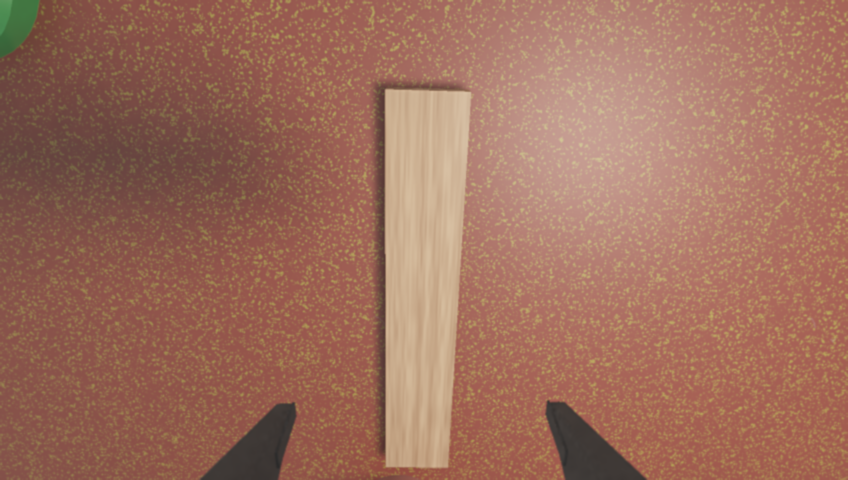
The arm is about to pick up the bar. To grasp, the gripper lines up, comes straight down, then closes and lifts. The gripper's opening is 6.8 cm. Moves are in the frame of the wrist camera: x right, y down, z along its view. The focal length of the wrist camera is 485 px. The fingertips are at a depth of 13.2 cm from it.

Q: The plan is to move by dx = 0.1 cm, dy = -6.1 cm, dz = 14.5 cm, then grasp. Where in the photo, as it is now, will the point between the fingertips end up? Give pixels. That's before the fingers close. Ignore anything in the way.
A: (424, 213)

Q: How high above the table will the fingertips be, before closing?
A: 0.6 cm

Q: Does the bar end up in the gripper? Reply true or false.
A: true

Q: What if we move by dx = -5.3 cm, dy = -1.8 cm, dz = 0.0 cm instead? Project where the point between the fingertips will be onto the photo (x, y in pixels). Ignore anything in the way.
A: (228, 342)

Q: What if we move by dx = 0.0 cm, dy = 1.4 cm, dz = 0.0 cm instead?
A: (421, 458)
